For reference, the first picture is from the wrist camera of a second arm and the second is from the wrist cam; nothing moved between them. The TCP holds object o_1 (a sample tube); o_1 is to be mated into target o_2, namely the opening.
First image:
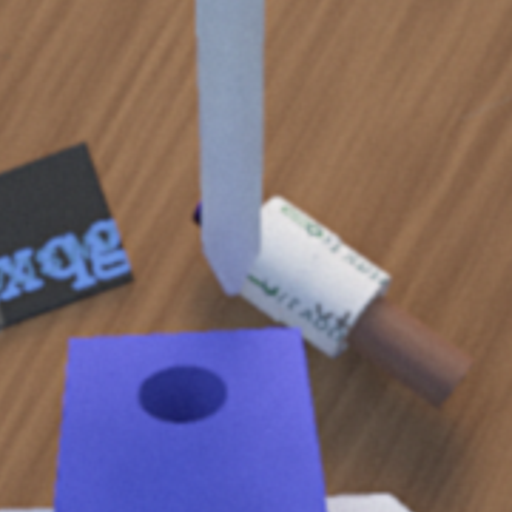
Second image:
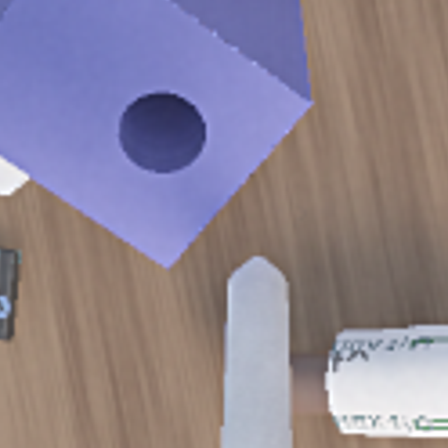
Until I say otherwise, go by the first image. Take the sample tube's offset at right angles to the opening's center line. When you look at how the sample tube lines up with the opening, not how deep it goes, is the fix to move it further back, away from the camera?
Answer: No
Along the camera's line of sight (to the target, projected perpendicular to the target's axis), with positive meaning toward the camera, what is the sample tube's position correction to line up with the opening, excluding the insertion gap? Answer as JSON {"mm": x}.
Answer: {"mm": 22.0}
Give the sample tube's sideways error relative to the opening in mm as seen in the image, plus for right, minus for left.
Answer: +7.3 mm
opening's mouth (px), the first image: (182, 393)
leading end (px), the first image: (232, 290)
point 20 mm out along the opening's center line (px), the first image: (174, 262)
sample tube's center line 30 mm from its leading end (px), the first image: (230, 94)
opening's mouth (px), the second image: (162, 133)
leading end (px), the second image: (257, 262)
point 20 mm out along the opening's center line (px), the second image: (156, 204)
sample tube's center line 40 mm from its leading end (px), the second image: (257, 433)
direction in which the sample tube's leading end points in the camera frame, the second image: [0.02, -0.56, 0.83]
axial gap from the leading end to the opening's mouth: 0.2 mm
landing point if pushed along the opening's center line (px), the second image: (257, 261)
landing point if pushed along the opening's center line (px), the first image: (232, 291)
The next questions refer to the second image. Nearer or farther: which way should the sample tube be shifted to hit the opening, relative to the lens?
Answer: Nearer
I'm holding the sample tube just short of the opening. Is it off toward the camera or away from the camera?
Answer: It's off away from the camera.
